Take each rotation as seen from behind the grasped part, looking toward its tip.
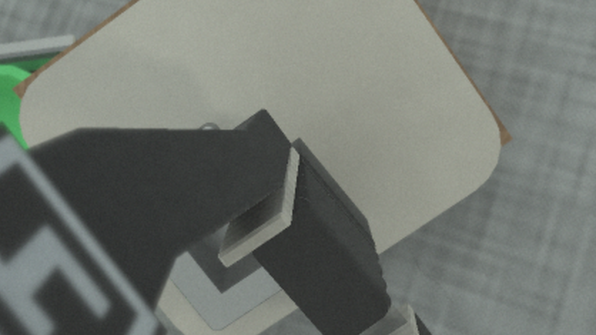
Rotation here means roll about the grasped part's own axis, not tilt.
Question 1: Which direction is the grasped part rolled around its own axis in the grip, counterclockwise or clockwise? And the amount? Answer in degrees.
Counterclockwise, 2°
